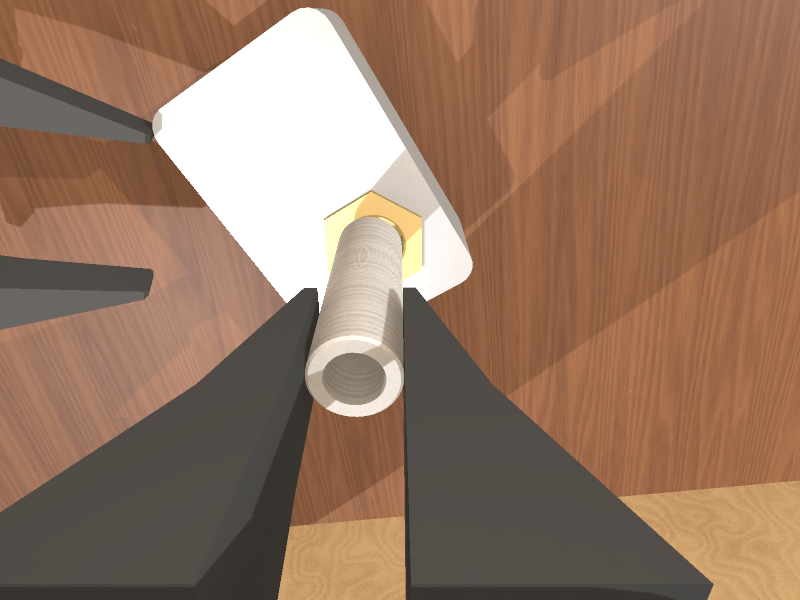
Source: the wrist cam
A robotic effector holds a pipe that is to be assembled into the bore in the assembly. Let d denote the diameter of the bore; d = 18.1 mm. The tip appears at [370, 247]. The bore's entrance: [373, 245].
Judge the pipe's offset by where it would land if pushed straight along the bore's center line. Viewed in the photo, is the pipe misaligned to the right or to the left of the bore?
Left
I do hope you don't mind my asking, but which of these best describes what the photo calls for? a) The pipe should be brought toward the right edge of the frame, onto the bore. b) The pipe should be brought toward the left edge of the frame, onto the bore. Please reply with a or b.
a
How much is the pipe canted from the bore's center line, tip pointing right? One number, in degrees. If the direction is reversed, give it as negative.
0
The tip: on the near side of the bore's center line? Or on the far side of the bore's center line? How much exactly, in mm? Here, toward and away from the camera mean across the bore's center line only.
near side, 2.9 mm
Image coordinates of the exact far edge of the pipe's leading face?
[366, 275]
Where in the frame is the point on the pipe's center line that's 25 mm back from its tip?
[365, 287]
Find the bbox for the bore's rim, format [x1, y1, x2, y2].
[343, 217, 403, 273]
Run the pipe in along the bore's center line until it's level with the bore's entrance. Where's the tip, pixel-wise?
[371, 236]
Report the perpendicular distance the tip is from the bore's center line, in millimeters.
3.1 mm
